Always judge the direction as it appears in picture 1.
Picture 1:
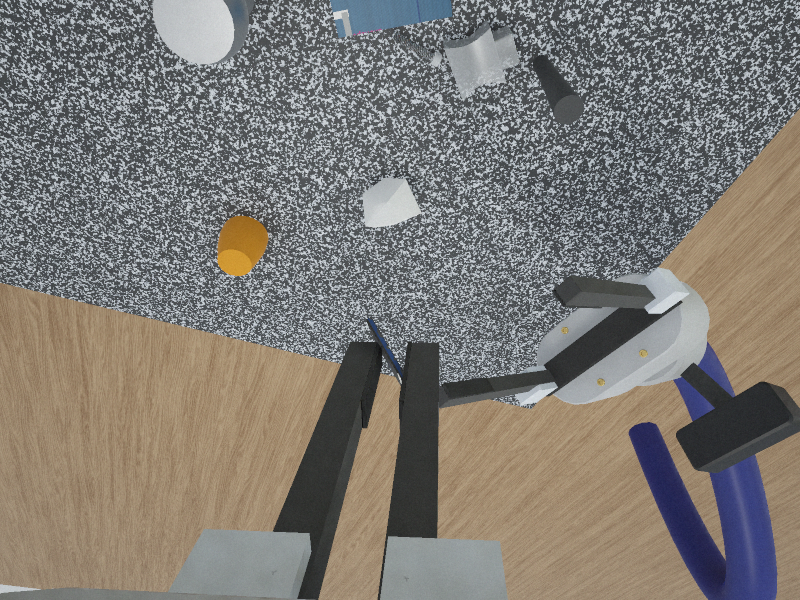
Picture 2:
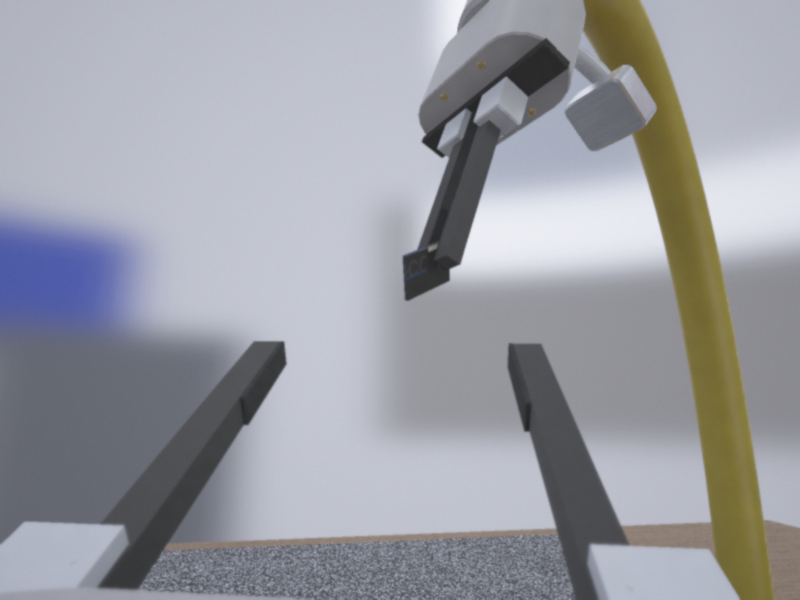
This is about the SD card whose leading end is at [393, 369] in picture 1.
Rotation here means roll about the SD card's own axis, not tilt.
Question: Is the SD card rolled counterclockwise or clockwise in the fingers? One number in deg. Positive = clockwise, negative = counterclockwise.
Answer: -31.9
